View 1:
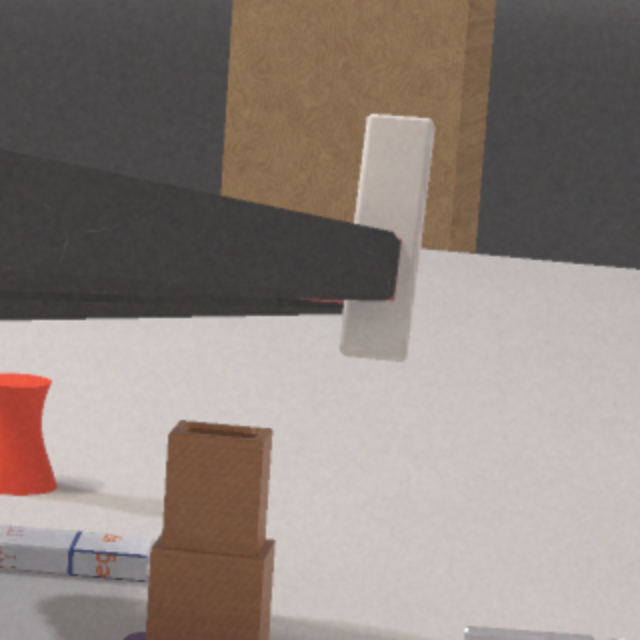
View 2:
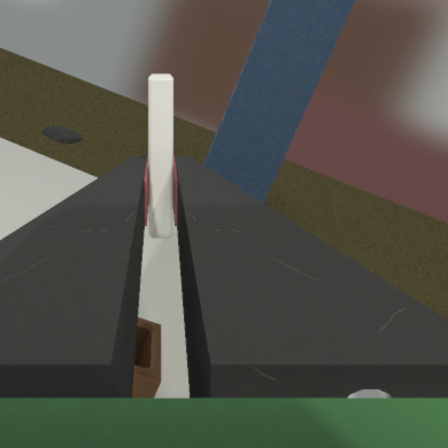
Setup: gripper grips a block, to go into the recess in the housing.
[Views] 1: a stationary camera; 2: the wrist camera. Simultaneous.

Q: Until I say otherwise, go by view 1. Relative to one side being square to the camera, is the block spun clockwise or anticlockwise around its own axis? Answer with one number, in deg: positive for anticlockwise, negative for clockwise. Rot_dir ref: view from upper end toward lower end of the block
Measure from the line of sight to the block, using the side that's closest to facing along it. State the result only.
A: -5

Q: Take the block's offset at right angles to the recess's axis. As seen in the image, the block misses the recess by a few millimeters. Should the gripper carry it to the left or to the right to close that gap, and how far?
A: To the left, 31.0 mm

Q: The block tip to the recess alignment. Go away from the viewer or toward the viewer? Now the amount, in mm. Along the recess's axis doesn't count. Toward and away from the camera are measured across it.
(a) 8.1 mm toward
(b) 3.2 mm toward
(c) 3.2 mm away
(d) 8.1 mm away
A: c

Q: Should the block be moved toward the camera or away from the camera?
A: away from the camera

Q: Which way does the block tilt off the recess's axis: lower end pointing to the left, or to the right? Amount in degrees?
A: Left, 3°

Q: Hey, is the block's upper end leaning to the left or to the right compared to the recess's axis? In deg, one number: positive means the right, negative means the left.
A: 3

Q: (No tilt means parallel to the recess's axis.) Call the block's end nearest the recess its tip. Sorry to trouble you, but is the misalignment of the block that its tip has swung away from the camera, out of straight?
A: No
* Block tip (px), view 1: [372, 356]
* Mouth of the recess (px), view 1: [220, 430]
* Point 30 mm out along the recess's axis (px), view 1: [229, 293]
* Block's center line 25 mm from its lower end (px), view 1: [386, 242]
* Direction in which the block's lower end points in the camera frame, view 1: [-0.15, 0.98, -0.13]
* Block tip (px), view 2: [160, 229]
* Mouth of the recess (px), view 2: [137, 341]
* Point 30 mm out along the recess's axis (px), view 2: [176, 247]
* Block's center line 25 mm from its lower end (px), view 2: [160, 158]
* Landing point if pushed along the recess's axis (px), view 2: [142, 276]
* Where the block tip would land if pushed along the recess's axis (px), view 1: [365, 443]

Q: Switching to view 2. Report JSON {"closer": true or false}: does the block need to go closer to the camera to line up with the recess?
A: {"closer": true}

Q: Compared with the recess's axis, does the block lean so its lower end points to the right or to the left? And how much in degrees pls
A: Right, 20°

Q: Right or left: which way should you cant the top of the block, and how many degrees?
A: Right, 20 degrees
